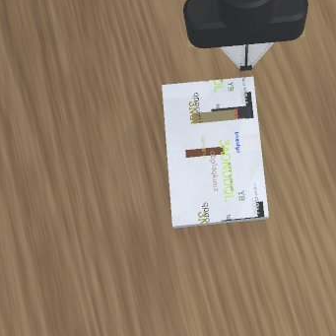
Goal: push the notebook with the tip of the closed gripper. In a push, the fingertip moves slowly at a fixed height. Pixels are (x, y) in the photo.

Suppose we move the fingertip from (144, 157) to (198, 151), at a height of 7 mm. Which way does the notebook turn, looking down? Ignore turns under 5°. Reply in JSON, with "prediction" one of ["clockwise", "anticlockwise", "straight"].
{"prediction": "straight"}
